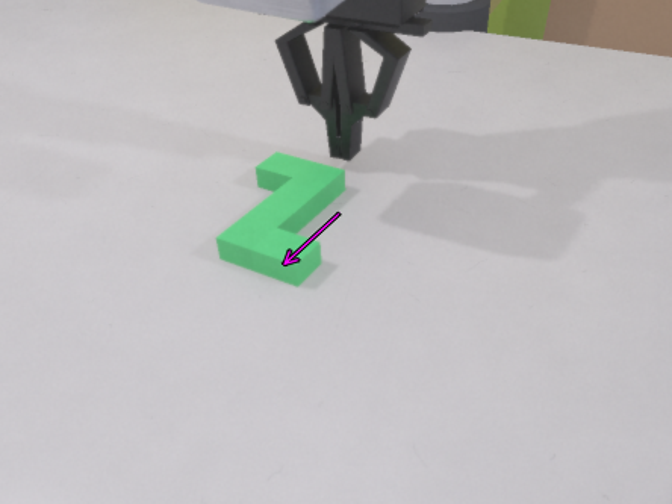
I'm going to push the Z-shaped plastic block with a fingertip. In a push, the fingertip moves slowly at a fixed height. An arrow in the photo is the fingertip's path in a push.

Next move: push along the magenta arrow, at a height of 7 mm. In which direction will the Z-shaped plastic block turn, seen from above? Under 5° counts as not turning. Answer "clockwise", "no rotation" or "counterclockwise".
clockwise
